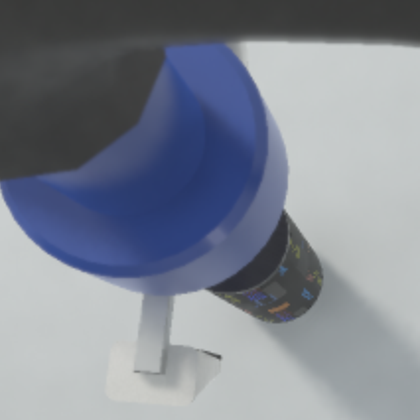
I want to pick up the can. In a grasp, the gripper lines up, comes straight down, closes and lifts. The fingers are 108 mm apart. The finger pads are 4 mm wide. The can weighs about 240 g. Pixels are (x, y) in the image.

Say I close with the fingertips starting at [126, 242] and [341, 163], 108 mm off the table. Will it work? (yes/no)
no
